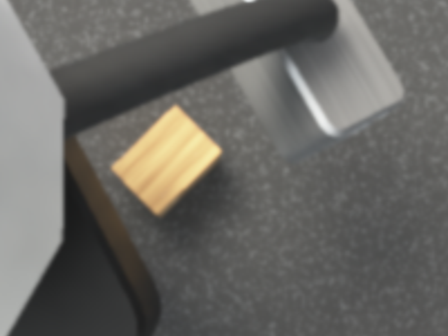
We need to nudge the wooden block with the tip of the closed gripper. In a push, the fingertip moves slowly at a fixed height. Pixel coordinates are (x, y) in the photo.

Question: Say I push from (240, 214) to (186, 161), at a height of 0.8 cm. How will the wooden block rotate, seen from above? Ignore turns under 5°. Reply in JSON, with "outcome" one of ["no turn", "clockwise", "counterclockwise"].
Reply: {"outcome": "counterclockwise"}
